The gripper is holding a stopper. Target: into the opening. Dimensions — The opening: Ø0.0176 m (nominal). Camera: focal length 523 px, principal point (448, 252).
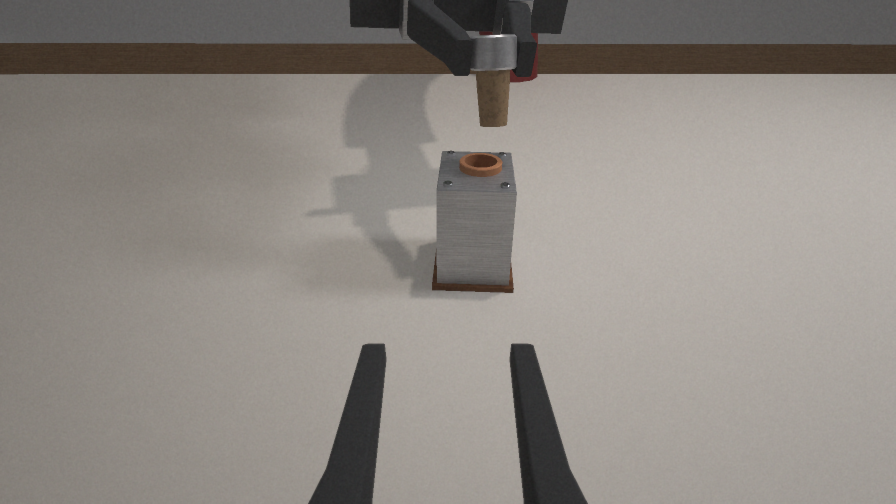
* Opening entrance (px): (480, 160)
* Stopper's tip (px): (493, 125)
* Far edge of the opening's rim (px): (481, 154)
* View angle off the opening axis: 67 degrees
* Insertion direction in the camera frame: [-0.01, 0.84, 0.55]
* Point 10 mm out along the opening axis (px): (481, 143)
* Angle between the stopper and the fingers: 71 degrees
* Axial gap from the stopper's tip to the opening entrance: 19 mm
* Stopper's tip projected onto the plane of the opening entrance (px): (491, 159)

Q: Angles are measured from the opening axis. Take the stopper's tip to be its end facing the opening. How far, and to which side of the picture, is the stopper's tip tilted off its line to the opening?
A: 4° to the right

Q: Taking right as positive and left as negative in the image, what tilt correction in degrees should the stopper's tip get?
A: -4°

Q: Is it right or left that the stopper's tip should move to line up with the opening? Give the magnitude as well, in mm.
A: Left, 6 mm

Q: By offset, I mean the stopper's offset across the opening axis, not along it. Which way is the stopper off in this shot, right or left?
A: It's off to the right.

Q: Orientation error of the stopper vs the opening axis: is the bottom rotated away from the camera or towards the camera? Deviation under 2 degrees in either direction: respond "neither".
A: Towards
